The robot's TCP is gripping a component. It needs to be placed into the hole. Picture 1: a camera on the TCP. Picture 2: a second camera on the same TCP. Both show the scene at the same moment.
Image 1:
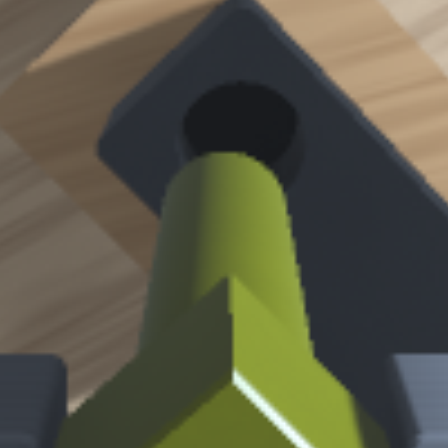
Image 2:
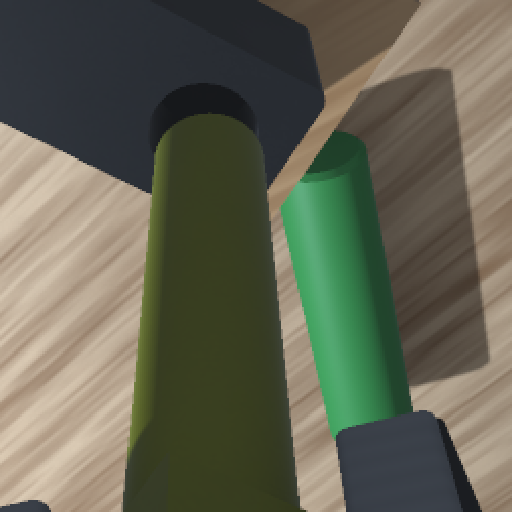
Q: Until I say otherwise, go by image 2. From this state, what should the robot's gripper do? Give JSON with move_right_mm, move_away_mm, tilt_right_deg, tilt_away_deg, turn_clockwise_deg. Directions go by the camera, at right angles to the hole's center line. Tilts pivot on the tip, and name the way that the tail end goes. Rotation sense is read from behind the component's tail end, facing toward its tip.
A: {"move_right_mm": -1.0, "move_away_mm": 5.5, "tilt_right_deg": 0, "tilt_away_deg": 0, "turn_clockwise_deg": 0}
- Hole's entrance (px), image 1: (241, 145)
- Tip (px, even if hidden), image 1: (224, 210)
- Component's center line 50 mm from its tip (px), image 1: (224, 334)
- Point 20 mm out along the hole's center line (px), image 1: (243, 175)
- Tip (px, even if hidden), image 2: (209, 158)
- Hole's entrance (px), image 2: (203, 134)
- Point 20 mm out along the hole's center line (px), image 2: (202, 194)
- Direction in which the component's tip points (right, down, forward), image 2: [0.00, -0.44, 0.90]
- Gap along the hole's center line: 18.9 mm
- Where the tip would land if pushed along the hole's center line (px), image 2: (209, 104)
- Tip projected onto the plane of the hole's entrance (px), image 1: (224, 178)
